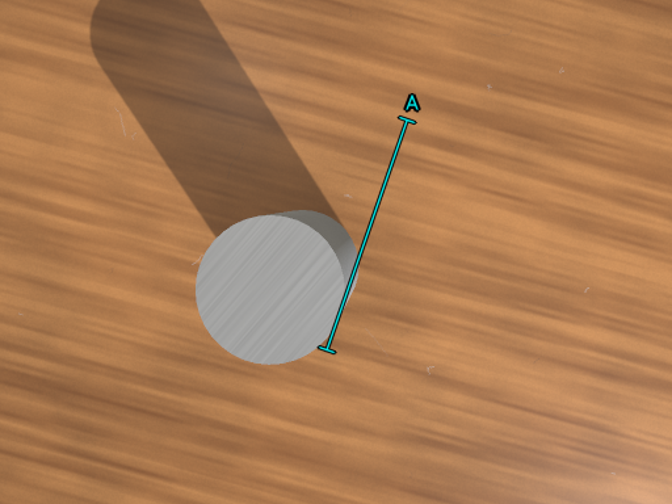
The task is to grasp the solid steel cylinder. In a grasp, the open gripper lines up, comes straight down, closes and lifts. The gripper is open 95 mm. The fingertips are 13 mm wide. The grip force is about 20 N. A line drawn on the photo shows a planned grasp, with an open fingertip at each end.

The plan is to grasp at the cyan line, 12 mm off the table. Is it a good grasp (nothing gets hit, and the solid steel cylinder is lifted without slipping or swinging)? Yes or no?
No
